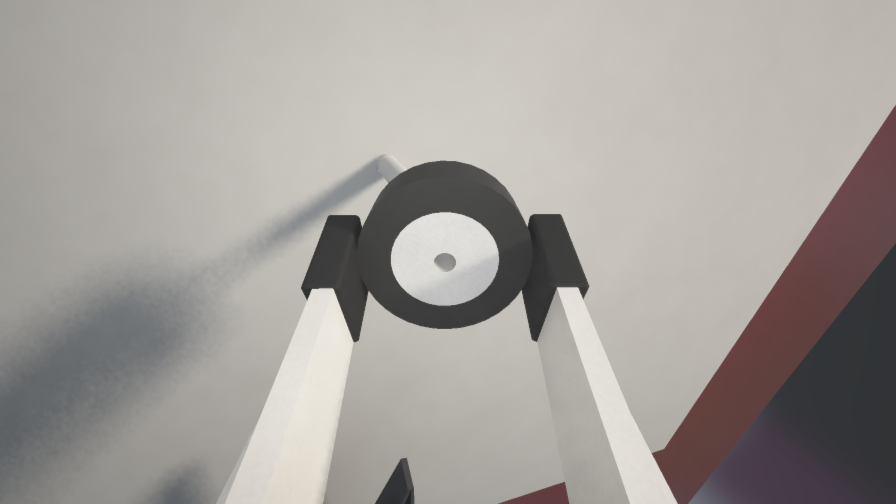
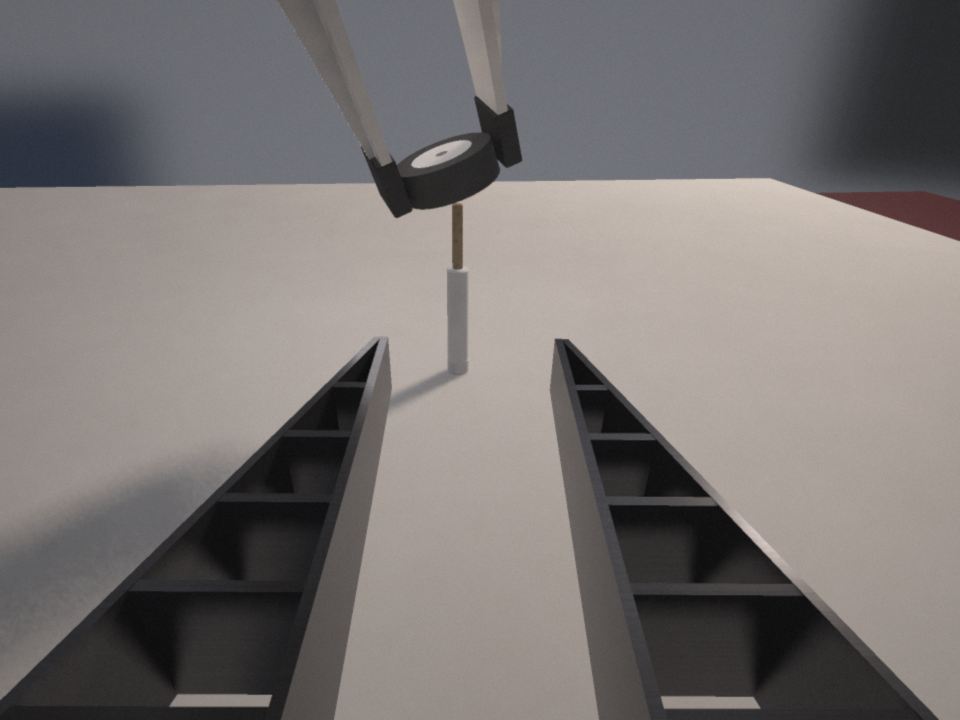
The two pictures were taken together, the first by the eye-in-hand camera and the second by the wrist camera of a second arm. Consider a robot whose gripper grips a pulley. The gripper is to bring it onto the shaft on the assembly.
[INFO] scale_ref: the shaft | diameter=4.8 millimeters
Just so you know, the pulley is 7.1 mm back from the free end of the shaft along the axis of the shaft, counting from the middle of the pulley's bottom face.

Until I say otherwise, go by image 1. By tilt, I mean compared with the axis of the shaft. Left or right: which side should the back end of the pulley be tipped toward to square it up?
Right
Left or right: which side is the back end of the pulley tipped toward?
Left
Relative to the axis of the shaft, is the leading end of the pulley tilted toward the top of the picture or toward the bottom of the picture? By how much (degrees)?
up, 1°
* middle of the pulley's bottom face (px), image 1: [444, 236]
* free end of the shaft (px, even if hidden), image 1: [442, 223]
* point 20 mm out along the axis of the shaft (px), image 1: [470, 253]
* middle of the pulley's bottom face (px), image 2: [453, 187]
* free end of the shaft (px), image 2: [457, 203]
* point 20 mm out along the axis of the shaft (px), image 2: [457, 154]
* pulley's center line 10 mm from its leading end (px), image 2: [445, 164]
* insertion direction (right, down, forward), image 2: [-0.01, 0.89, 0.45]
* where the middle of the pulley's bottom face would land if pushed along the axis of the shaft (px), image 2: [453, 204]
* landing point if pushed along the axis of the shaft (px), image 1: [436, 226]
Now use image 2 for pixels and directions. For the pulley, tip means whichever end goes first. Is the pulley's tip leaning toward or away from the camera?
It's leaning away from the camera.
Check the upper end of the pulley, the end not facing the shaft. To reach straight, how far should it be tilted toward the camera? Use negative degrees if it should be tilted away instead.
-7°
